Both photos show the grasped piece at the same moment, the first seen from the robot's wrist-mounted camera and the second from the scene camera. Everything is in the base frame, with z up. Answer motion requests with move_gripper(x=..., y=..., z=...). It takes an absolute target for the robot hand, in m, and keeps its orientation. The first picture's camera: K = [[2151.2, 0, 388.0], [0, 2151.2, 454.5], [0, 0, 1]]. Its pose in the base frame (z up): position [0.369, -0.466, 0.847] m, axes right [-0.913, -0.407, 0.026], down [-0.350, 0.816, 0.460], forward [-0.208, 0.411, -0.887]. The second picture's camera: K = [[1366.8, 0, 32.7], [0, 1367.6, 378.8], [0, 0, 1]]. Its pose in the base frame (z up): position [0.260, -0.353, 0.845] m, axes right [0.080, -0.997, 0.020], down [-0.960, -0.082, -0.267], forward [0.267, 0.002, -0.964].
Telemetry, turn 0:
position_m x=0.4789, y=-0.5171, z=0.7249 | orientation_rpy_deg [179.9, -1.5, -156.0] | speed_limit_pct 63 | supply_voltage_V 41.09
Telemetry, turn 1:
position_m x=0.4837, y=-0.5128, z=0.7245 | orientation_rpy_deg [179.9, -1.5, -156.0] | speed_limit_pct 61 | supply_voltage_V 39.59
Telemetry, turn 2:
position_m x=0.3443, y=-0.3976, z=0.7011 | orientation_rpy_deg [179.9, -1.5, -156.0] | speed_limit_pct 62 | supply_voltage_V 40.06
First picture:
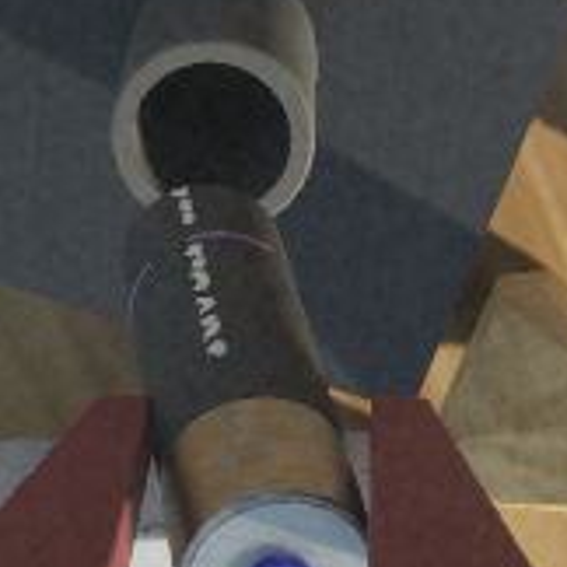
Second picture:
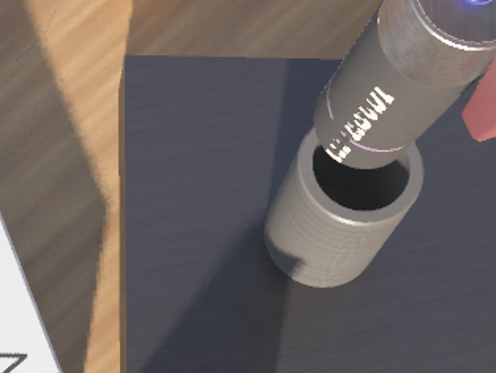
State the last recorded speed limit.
62%
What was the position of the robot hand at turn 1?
x=0.4837, y=-0.5128, z=0.7245
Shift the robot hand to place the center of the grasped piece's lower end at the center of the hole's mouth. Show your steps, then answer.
Now at x=0.3443, y=-0.3976, z=0.7011
Move by x=0.0017, y=-0.0042, z=-0.0183
x: 0.3443 + 0.0017 = 0.3460
y: -0.3976 - 0.0042 = -0.4018
z: 0.7011 - 0.0183 = 0.6828
=> move_gripper(x=0.3460, y=-0.4018, z=0.6828)
